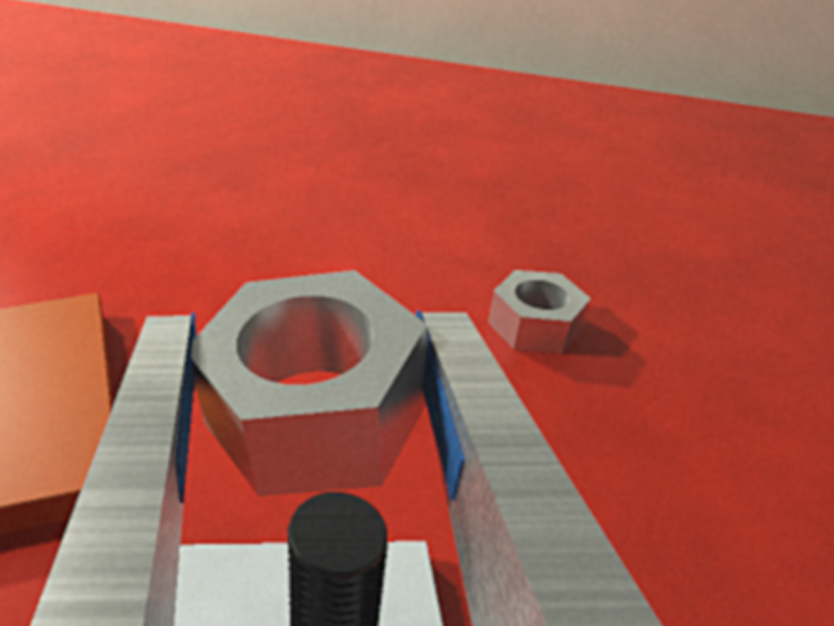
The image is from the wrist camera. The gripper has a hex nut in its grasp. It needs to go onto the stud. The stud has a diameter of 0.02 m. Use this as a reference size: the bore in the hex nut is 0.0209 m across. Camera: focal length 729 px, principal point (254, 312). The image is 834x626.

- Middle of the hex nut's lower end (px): (314, 414)
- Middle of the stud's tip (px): (337, 529)
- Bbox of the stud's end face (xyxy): [291, 492, 385, 571]
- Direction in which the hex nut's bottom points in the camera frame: [0.14, 0.78, 0.61]
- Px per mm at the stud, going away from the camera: 4.4
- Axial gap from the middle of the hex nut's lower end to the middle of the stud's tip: 31.7 mm
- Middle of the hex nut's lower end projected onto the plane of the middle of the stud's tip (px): (313, 530)
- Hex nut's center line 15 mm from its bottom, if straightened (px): (315, 346)
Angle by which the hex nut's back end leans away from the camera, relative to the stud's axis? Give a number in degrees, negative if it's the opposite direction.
-1
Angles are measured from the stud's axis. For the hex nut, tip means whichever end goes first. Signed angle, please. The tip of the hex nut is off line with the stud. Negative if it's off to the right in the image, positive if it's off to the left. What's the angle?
-6°
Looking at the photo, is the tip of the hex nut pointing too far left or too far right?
It's pointing too far right.
